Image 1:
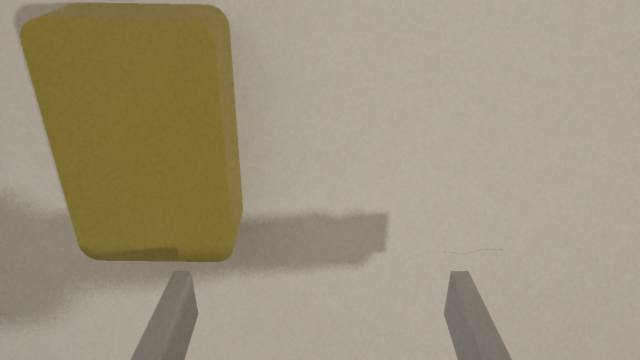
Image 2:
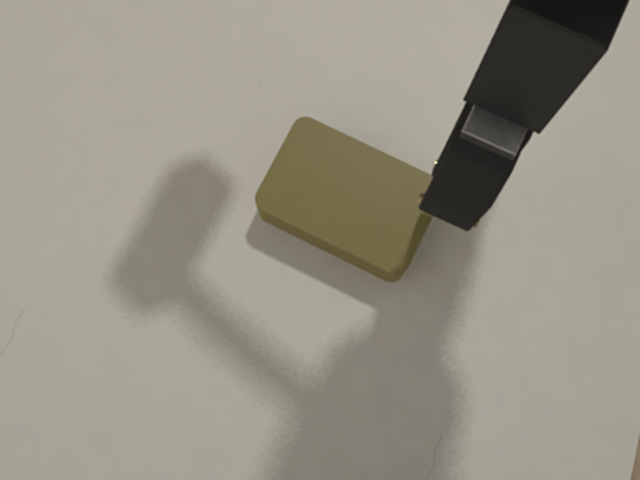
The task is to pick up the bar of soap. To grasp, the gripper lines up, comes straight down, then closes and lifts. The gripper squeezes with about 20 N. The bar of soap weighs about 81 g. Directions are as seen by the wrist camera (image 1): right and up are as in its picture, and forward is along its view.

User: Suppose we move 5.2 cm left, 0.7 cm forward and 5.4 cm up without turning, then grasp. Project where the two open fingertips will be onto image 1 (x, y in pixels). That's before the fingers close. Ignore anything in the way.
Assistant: (46, 129) and (288, 129)

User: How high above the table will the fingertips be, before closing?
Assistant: 0.5 cm

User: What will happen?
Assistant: It's held firmly, and lifts cleanly.
